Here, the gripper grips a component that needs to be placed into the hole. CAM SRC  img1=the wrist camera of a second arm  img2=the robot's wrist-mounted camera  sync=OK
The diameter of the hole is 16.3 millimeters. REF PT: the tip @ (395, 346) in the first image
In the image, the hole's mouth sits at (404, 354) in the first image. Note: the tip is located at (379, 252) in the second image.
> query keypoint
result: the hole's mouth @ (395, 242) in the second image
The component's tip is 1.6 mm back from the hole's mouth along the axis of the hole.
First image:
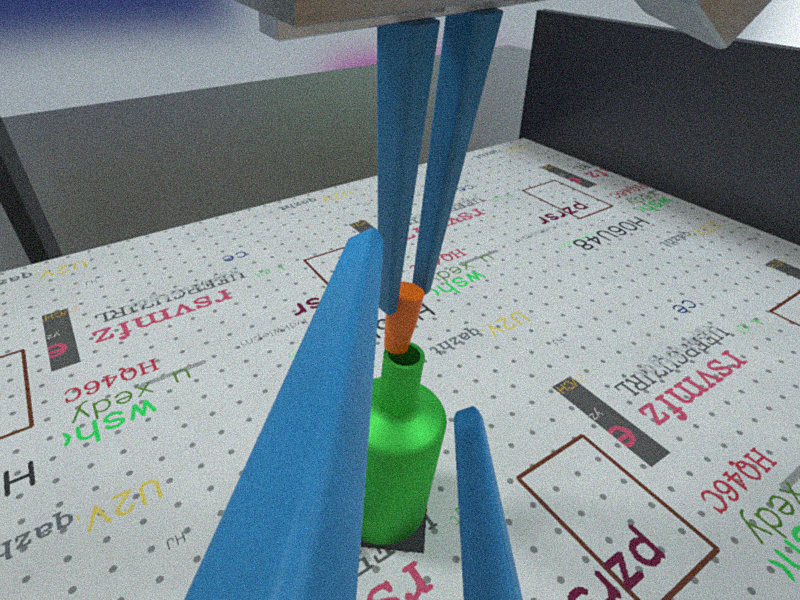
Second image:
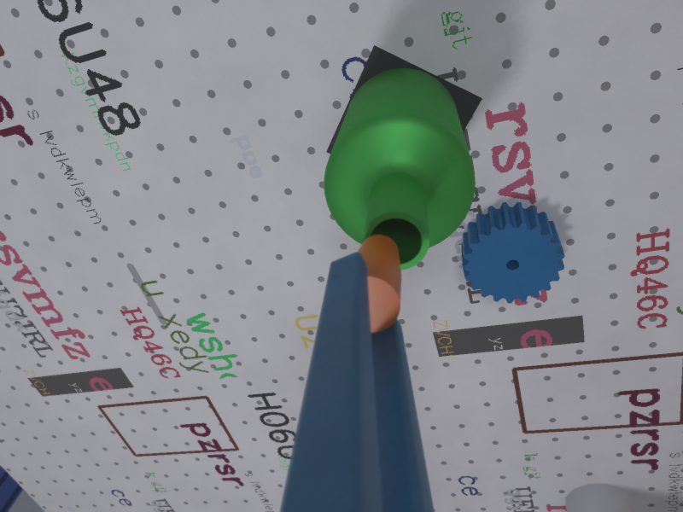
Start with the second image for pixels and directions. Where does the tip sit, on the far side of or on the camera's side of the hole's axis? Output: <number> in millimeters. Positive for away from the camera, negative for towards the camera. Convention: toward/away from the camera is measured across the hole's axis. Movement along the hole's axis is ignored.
+3.2
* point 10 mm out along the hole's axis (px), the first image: (406, 339)
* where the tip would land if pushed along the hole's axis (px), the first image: (395, 348)
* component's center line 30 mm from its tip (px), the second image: (369, 299)
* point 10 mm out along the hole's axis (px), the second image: (394, 257)
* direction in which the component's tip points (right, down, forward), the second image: [0.15, -0.42, 0.90]
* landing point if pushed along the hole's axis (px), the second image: (379, 249)
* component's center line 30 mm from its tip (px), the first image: (405, 296)

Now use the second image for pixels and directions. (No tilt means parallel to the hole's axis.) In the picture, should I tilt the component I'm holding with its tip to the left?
Yes

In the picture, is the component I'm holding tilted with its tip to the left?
No

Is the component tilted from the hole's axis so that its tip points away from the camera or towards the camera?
away

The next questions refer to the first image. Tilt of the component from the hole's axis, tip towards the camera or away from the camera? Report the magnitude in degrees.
towards, 4°

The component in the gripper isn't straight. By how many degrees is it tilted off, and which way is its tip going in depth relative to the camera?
4°, tip toward the camera
